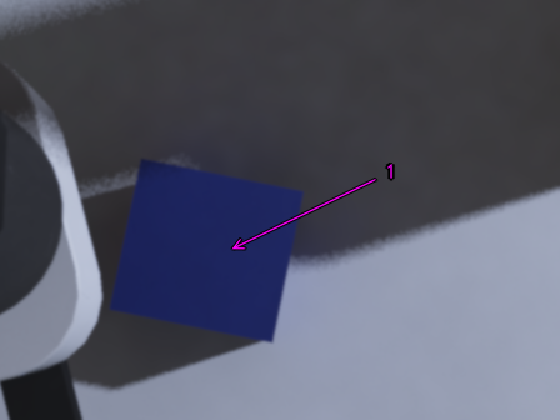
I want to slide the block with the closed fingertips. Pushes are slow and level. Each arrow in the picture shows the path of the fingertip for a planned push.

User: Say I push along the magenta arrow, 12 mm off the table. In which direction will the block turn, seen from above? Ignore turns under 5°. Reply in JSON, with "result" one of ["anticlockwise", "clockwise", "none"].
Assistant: {"result": "anticlockwise"}
